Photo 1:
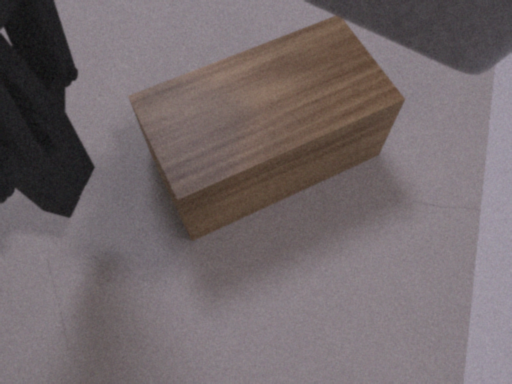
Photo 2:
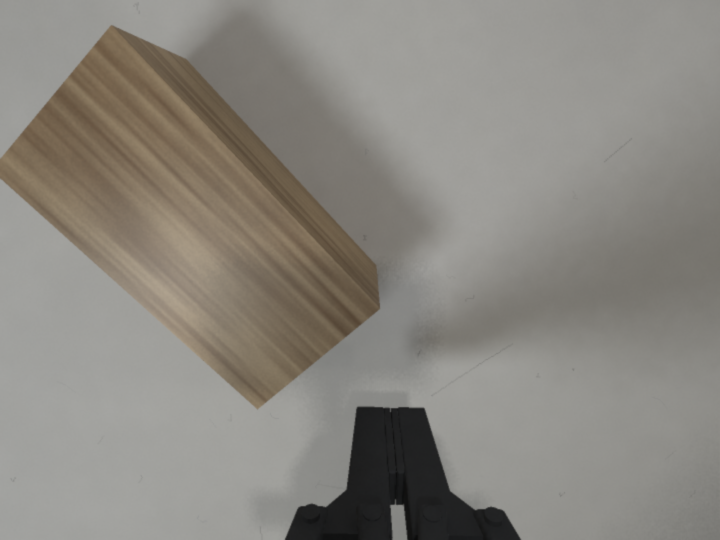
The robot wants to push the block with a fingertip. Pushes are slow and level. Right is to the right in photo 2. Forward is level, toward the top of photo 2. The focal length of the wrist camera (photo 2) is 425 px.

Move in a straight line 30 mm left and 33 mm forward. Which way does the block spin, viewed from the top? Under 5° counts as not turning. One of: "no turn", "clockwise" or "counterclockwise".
no turn

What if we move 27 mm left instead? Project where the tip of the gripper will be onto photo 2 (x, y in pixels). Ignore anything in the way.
(316, 421)

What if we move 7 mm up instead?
(391, 434)

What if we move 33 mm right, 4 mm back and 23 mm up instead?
(499, 480)

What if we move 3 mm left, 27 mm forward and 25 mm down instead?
(381, 324)

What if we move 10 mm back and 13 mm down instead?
(387, 423)
